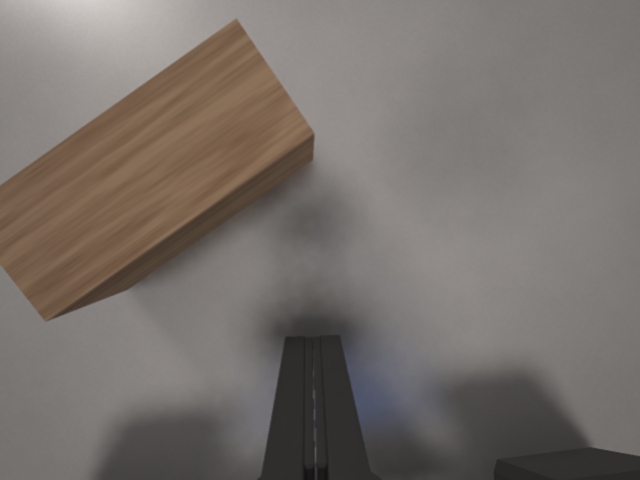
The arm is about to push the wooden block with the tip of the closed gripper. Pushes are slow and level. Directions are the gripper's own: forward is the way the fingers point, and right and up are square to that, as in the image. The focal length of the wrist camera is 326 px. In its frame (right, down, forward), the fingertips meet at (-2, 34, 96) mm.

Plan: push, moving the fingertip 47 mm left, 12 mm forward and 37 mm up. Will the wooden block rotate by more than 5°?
Yes
